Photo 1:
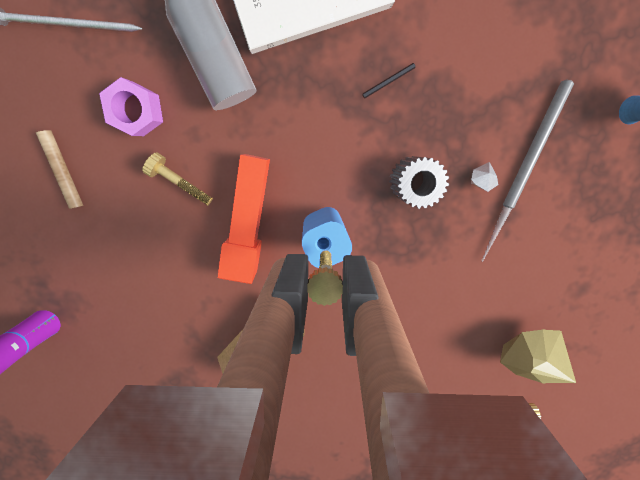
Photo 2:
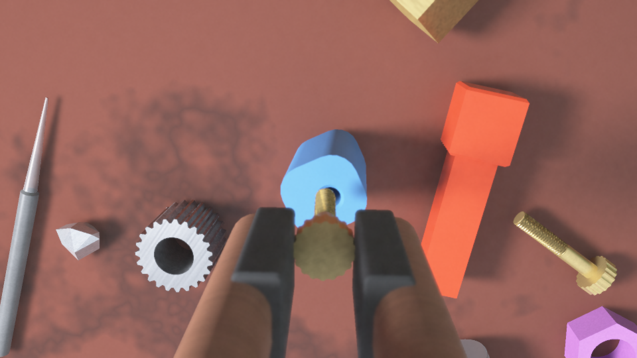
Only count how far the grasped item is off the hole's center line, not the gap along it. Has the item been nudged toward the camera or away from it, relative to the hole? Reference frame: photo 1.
Away from it
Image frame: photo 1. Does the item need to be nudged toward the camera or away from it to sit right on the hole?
Toward it
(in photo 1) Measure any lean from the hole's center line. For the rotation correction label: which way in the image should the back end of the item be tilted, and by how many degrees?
Right, 3°
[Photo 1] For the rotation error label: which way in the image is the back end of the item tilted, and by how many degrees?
Left, 3°
